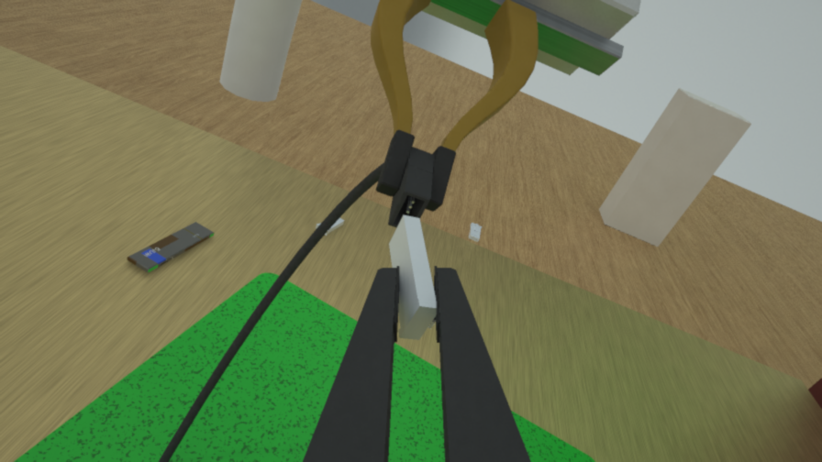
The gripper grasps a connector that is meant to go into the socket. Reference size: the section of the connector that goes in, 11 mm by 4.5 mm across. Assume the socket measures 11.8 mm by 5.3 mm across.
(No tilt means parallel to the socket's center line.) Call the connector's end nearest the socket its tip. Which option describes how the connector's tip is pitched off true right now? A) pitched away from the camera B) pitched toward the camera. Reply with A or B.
B

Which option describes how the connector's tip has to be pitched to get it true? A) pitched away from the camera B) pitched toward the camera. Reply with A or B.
A

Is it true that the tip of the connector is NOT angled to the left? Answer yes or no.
no

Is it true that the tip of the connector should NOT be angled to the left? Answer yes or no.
yes

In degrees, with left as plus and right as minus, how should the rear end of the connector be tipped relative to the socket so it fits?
+12.1°

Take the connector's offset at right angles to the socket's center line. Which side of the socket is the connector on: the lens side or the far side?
the lens side

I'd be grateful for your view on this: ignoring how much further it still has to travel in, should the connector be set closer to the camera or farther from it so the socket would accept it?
farther

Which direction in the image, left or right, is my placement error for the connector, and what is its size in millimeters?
Left, 0.7 mm

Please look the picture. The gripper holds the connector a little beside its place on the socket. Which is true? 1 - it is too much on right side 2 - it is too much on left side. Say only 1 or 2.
2

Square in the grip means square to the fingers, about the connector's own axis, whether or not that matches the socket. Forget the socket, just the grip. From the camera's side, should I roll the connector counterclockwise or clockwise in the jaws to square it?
counterclockwise

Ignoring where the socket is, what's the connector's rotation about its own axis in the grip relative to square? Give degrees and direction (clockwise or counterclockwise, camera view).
21.8° clockwise
